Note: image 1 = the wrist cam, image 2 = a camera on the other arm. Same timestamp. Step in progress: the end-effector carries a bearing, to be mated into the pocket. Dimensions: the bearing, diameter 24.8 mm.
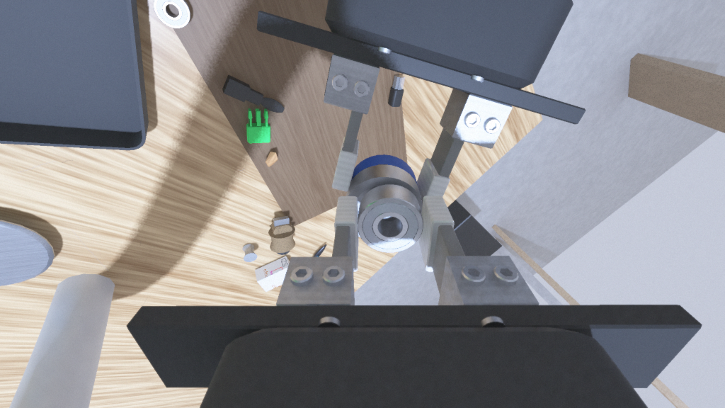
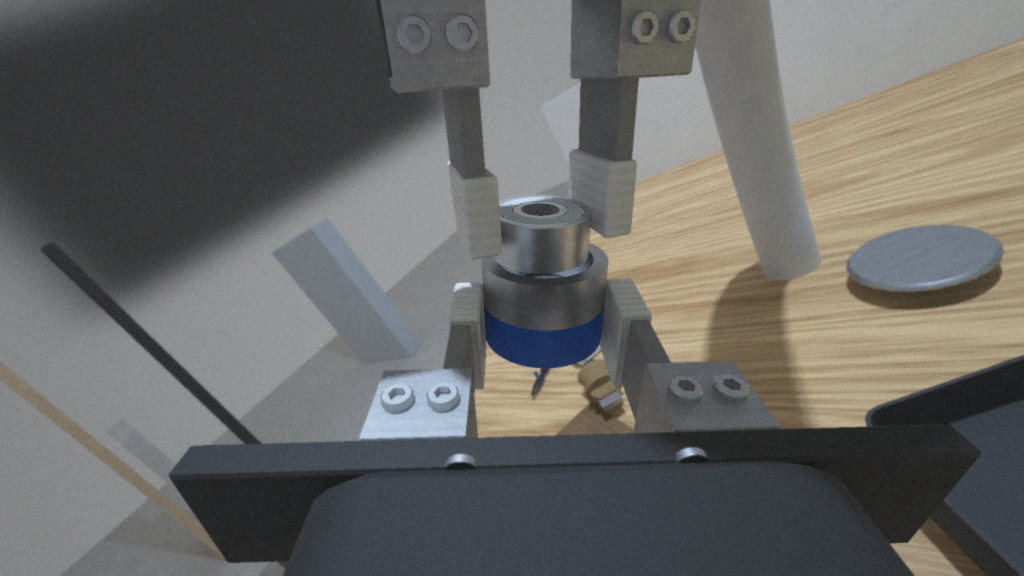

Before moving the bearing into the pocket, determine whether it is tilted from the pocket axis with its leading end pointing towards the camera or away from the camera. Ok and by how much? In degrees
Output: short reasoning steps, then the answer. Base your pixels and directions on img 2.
Leading end at (539,251)
10 mm back along its center line: (540,214)
If it were straight, that would be at (539,213)
The difference has a component of 0.3 px towards the camera
At about 1.25 px/mm, that's 0.3 / 1.25 = 0.2 mm
Its tail end leans asin(0.2 / 10) = 1° that way, so its leading end points away from the camera
Answer: 1° away
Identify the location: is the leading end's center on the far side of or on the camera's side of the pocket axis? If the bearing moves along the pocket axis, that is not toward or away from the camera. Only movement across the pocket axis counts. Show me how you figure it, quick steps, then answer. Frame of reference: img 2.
Img 2: leading end at (539,251), pocket at (544,256)
Img 1: leading end at (389,211), pocket at (383,212)
Let g be the gap along the axis, d the offset away from img 2's camera, and s the offset to the right in img 2
s ≈ -1.3 mm
In img 2 it looks 1.3 mm out along the axis: 0.92 g + 0.4 d = 1.3
In img 1 it looks -0.3 mm out along the axis: 0.54 g + 0.77 d - 0.34 s = -0.3
Solving: g = 2.6 mm, d = -2.8 mm
Answer: Camera's side
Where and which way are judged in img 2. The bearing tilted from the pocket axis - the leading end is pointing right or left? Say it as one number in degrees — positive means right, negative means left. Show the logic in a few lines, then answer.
Leading end at (539,251)
10 mm back along its center line: (540,214)
If it were straight, that would be at (539,213)
The difference has a component of 0.4 px right
At about 4.11 px/mm, that's 0.4 / 4.11 = 0.1 mm
Its tail end leans asin(0.1 / 10) = 1° that way, so its leading end points left
Answer: -1
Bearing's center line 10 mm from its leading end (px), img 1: (390,225)
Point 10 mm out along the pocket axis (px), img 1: (383,226)
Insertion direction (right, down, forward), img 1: [0.04, -0.51, 0.86]
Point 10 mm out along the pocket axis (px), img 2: (544,220)
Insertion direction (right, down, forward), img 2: [0.02, 0.89, 0.45]
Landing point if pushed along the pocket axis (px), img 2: (538,260)
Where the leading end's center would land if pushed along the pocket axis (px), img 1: (388,208)
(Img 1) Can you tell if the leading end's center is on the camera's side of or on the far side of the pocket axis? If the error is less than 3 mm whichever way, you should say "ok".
ok
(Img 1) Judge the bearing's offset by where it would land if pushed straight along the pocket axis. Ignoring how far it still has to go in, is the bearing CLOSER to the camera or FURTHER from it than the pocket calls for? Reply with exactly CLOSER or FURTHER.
CLOSER
